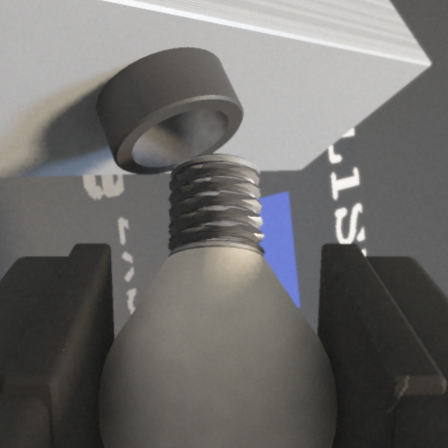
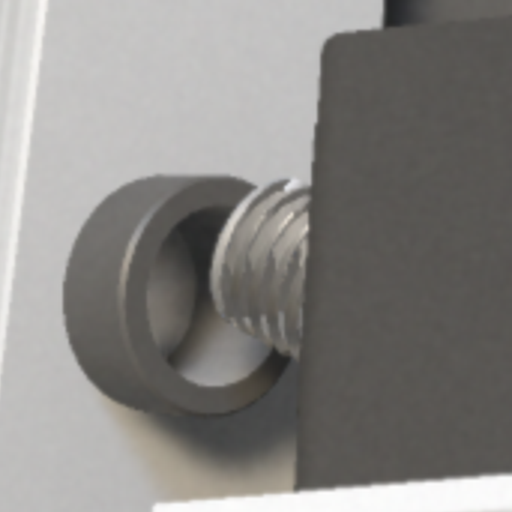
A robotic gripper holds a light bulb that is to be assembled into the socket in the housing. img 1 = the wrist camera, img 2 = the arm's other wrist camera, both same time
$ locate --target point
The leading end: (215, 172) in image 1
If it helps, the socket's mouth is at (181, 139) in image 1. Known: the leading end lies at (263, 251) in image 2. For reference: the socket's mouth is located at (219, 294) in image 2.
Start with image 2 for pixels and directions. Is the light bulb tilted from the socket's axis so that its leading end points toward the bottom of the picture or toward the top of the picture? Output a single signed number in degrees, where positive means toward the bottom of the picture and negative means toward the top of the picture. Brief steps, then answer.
Leading end at (263, 251)
10 mm back along its center line: (349, 292)
If it were straight, that would be at (339, 252)
The difference has a component of 38.9 px toward the bottom of the picture
At about 12.42 px/mm, that's 38.9 / 12.42 = 3.1 mm
Its back end leans asin(3.1 / 10) = 18° that way, so its leading end points toward the top of the picture
Answer: -18
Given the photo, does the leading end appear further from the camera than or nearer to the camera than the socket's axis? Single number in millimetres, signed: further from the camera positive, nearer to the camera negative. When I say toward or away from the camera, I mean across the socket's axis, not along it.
0.0
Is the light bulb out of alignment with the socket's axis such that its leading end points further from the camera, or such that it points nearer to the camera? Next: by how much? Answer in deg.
12° nearer
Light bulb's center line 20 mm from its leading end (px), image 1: (216, 305)
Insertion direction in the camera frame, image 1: [-0.37, -0.84, 0.40]
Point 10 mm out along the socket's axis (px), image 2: (290, 298)
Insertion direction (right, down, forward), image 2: [-0.66, 0.16, 0.73]
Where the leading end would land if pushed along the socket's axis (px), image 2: (221, 250)
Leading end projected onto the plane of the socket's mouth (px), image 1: (200, 139)
